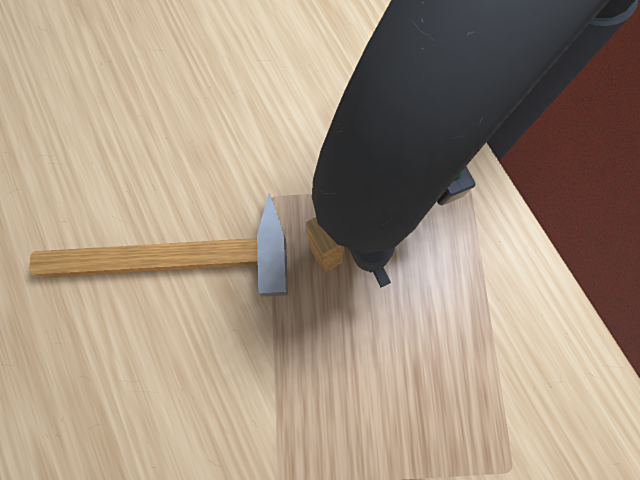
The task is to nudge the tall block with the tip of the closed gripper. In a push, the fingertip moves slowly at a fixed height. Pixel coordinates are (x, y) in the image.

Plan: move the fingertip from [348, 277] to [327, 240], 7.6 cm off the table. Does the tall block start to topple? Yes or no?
Yes
